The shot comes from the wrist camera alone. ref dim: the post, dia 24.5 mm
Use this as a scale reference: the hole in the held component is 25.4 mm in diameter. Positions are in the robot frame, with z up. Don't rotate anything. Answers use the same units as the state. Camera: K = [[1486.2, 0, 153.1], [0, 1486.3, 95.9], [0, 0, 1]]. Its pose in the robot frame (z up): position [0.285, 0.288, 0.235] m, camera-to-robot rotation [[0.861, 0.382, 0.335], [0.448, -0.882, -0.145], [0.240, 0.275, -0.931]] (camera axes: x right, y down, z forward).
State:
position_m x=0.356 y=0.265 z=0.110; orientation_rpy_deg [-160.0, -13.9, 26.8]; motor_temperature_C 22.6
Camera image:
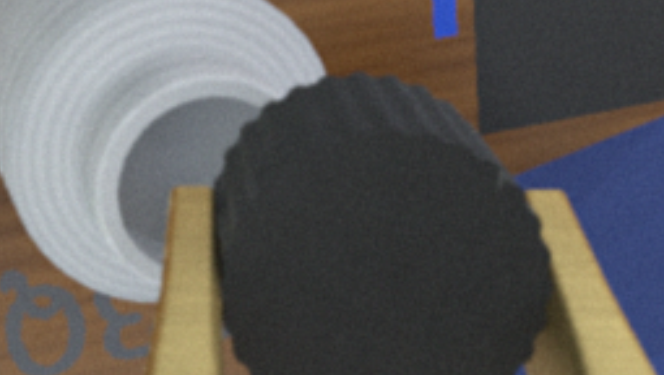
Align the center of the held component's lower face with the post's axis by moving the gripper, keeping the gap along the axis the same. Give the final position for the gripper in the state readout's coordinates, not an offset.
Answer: x=0.346 y=0.259 z=0.110
